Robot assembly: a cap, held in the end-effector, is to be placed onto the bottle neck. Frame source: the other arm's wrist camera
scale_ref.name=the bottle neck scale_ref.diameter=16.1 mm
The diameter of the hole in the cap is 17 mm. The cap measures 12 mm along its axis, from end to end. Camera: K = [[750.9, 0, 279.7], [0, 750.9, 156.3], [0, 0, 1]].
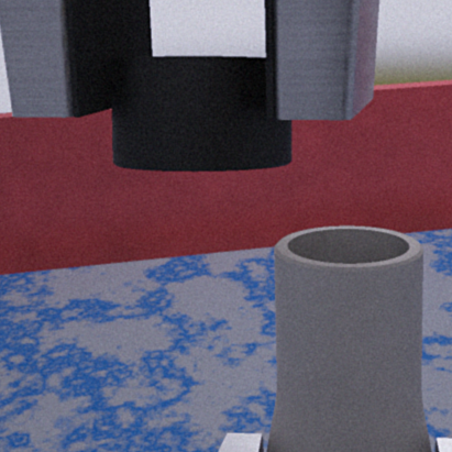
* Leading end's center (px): [203, 163]
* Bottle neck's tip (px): [348, 244]
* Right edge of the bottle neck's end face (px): [421, 243]
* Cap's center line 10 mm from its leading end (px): [202, 78]
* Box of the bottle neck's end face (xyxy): [274, 225, 423, 268]
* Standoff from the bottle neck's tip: 8 mm
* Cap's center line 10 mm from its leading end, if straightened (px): [200, 79]
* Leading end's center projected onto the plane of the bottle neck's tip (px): [205, 224]
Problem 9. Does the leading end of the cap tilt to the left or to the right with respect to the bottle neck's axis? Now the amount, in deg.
Left, 1 deg
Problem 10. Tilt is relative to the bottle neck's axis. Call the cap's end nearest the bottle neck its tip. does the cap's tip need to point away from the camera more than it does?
yes
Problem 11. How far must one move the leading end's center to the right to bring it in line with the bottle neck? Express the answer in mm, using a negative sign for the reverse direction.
16
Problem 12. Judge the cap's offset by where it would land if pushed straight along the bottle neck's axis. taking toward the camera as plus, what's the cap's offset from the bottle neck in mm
-10 mm
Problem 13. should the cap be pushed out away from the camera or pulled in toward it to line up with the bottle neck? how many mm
pulled in toward the camera, 10 mm
